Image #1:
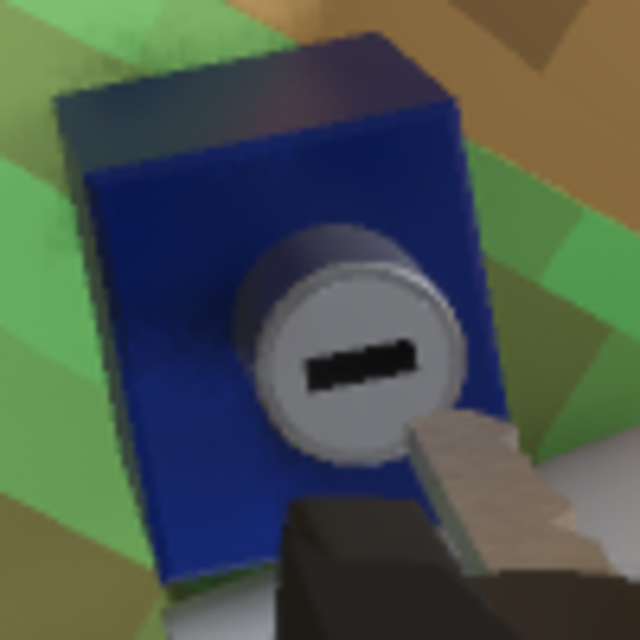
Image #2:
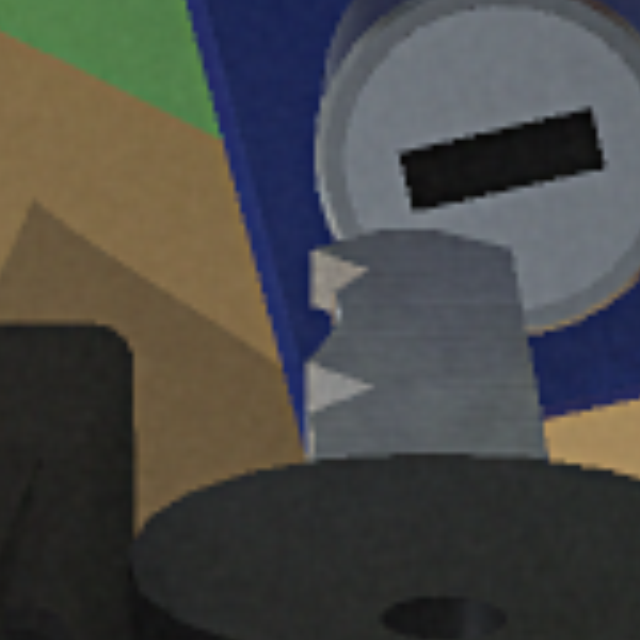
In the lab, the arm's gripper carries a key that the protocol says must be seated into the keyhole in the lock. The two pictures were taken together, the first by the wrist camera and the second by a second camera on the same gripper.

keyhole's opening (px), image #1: (360, 365)
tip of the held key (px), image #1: (456, 426)
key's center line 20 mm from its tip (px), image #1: (515, 526)
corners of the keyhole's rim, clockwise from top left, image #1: (302, 359), (412, 337), (418, 371), (308, 393)
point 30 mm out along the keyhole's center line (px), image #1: (447, 499)
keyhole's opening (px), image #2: (502, 160)
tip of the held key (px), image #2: (407, 257)
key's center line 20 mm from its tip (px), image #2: (419, 400)
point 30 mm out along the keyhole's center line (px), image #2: (508, 356)
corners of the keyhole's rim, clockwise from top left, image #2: (398, 152), (591, 107), (605, 168), (413, 212)
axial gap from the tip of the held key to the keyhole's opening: 15 mm
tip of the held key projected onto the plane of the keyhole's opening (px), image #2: (412, 165)
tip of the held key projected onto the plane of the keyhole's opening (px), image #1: (411, 363)
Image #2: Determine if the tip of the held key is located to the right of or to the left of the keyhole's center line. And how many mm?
left, 4 mm
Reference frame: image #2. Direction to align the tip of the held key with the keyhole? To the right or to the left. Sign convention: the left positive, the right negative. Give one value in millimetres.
-4
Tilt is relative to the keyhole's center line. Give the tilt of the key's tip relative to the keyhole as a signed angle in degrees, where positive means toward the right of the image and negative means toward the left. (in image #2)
-2°
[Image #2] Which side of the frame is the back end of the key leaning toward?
Right
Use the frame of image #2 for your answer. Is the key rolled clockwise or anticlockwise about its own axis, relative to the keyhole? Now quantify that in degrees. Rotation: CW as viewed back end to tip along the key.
clockwise, 14°
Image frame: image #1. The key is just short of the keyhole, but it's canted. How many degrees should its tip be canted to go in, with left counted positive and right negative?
+2°
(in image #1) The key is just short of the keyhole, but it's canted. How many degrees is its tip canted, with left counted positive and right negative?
-2°
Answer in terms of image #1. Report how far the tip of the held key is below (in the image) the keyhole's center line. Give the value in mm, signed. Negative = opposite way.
0
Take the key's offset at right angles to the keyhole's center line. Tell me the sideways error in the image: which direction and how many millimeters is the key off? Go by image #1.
Right, 4 mm
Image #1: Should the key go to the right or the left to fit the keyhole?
It should go to the left.
